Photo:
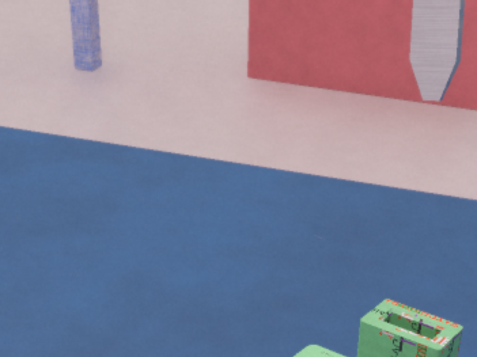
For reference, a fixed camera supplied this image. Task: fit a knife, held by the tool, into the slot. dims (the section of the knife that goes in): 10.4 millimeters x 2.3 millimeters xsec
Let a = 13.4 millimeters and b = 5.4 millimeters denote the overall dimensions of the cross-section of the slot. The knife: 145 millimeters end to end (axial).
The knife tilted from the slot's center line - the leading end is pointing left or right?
Right

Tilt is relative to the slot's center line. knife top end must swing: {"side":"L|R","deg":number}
{"side":"R","deg":3.5}

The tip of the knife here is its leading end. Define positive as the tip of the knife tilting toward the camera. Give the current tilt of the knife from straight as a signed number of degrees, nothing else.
16.8

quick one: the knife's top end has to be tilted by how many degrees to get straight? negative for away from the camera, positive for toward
+16.8°

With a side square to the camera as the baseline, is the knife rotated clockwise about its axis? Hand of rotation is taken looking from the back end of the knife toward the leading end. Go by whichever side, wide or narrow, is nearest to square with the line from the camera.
Yes

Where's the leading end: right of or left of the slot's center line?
Left

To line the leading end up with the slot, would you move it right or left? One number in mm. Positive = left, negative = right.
-1.8

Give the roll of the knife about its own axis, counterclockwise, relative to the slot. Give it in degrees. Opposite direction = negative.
+0.8

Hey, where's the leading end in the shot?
(432, 100)

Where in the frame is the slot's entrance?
(411, 323)

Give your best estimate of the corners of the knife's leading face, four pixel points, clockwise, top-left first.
(422, 100), (425, 100), (441, 101), (439, 100)

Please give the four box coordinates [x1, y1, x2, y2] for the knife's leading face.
[422, 100, 441, 101]

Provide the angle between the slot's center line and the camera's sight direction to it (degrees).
59.3

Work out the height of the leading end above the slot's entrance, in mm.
54.2

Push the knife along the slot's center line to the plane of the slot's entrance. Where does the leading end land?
(404, 323)

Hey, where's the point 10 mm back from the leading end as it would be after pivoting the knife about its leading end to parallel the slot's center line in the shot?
(438, 52)
